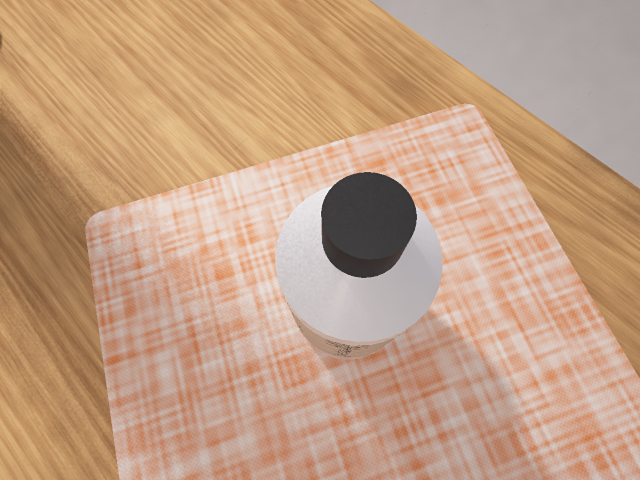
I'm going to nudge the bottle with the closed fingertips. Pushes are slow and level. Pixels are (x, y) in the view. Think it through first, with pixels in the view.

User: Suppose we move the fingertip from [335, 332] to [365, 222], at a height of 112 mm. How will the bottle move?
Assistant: Center of mass: [352, 281]
The push is 112 mm up, and the edge of the base is 32 mm past the center of mass.
Tipping takes table friction over about 0.3, and most tables have more.
Answer: It starts to tip over.
